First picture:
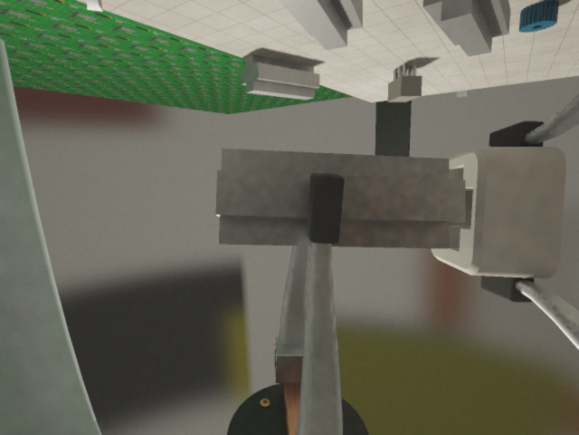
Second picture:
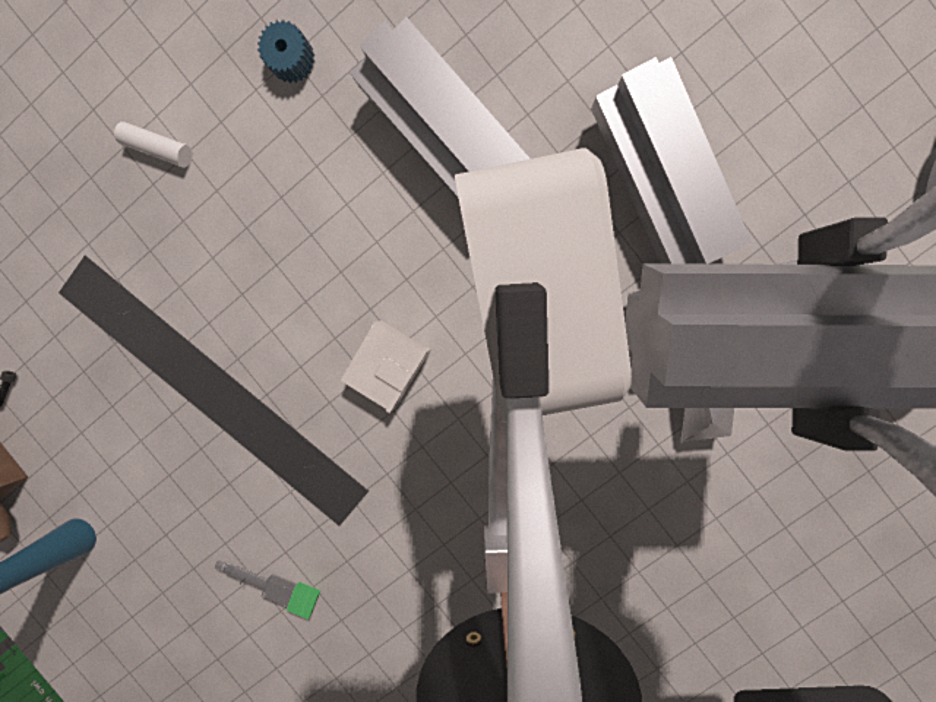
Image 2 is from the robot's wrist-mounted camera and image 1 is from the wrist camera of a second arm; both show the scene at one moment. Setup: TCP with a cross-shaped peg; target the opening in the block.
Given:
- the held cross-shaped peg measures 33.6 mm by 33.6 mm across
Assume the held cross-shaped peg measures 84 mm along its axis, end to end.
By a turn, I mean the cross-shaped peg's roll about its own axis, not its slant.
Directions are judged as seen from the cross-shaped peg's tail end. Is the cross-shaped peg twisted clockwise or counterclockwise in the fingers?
Counterclockwise

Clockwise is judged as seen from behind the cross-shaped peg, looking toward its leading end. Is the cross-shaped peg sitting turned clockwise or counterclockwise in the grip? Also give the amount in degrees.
Counterclockwise, 16°

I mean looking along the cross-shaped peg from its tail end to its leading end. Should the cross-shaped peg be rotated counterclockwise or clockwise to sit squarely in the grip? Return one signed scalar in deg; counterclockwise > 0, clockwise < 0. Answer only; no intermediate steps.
-16
